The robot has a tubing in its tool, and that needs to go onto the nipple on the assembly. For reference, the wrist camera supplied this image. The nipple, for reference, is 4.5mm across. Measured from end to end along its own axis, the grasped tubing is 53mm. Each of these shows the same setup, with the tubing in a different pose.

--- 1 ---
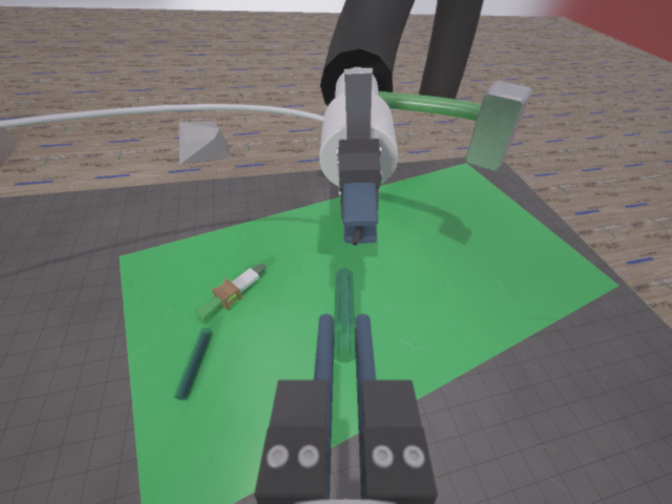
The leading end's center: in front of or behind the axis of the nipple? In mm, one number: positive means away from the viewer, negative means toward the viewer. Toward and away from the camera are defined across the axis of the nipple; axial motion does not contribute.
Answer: -3.0
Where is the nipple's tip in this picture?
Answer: (354, 243)
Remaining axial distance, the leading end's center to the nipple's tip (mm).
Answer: 25.3 mm

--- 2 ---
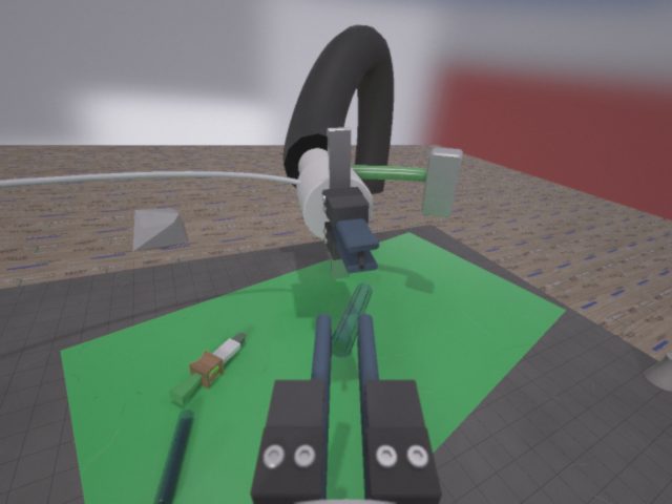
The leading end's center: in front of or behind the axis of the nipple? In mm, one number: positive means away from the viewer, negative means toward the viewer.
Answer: -1.8
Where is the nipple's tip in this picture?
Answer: (361, 267)
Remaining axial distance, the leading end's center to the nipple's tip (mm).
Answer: 24.4 mm

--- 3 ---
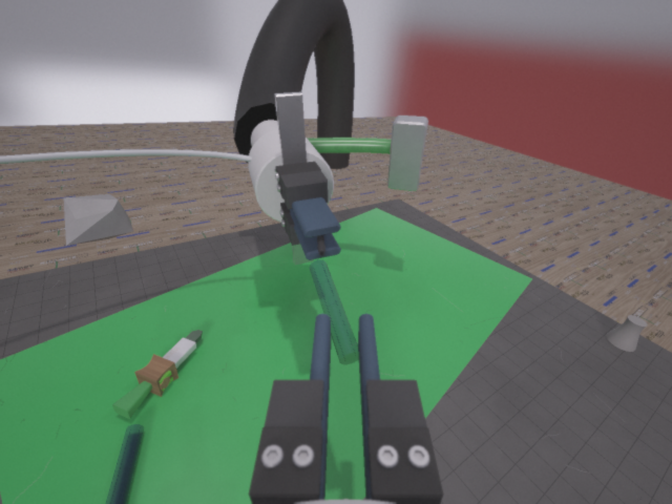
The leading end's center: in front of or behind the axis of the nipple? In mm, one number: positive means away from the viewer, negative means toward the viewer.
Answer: 0.0
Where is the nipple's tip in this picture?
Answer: (321, 253)
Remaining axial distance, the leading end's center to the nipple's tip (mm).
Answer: 10.5 mm

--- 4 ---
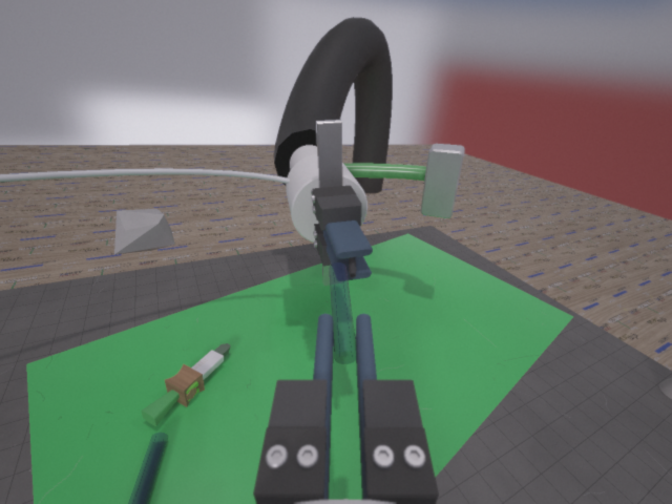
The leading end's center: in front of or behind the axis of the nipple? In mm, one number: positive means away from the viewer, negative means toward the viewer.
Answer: -6.6
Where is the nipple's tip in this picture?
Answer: (352, 275)
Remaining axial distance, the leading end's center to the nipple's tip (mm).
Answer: 2.8 mm
